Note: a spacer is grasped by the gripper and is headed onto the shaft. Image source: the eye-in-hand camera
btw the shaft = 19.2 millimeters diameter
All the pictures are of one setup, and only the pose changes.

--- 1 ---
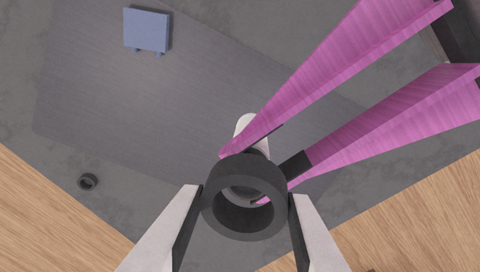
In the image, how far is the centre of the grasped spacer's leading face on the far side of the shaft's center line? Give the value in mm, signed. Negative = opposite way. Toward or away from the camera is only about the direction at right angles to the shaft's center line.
-3.1
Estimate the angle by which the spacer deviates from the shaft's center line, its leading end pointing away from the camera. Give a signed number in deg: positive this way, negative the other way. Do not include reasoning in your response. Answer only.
-13
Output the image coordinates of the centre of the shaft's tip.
(247, 182)
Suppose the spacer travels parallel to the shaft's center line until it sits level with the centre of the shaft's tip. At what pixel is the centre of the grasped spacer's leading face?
(247, 175)
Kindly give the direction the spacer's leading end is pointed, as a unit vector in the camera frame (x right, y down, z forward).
[0.14, -0.47, 0.87]
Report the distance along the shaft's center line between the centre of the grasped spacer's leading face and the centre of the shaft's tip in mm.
9.9 mm

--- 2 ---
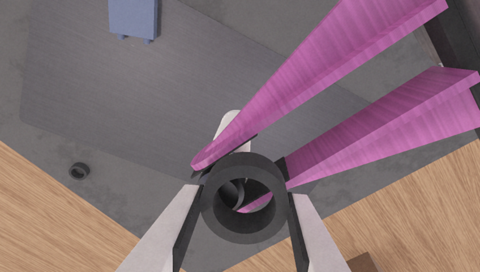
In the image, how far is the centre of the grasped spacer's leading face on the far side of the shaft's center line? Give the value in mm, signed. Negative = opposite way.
-5.4
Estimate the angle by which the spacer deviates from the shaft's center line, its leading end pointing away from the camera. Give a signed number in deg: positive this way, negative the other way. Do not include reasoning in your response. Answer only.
2
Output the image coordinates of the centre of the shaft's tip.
(219, 195)
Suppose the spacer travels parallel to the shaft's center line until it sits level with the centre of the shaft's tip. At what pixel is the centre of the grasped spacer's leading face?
(245, 187)
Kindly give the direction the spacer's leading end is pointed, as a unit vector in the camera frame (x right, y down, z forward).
[0.06, -0.29, 0.95]
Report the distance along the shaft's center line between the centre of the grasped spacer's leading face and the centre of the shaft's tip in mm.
0.6 mm
